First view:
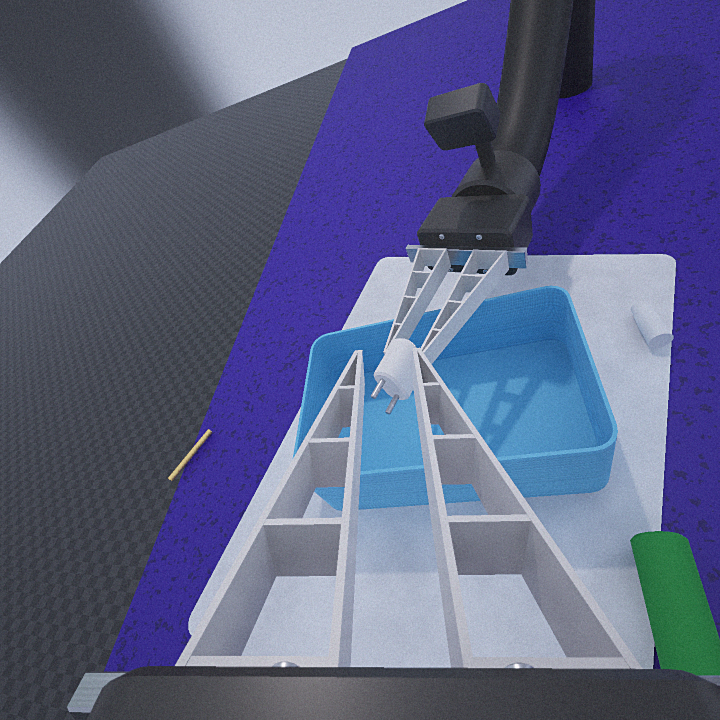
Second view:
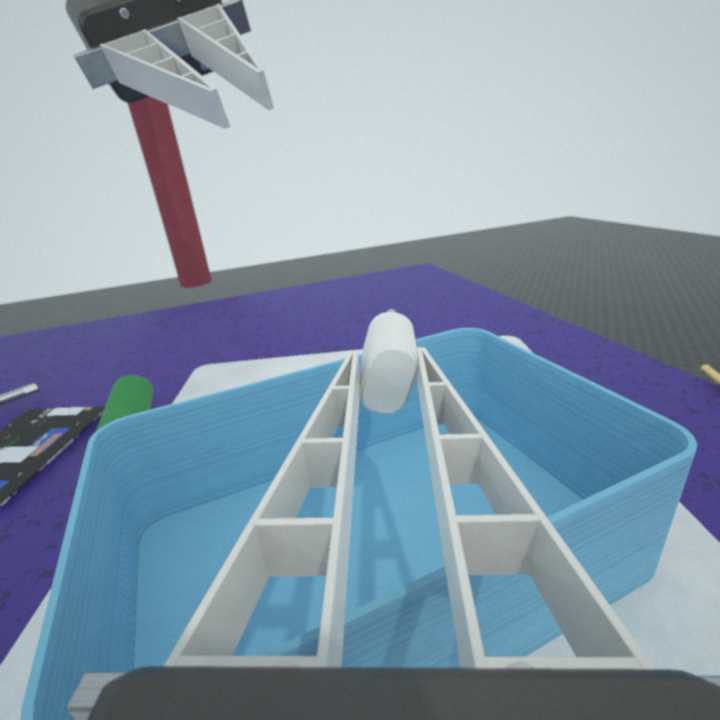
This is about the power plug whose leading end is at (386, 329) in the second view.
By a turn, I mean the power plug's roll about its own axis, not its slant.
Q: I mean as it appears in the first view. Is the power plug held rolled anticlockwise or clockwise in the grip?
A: anticlockwise
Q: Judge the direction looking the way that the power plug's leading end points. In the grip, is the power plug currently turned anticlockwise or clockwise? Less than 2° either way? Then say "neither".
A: clockwise
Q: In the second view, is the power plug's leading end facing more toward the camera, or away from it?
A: away
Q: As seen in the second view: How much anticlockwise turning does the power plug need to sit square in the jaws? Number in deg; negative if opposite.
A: 17
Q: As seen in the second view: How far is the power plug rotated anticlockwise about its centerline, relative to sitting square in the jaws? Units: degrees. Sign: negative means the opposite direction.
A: -17
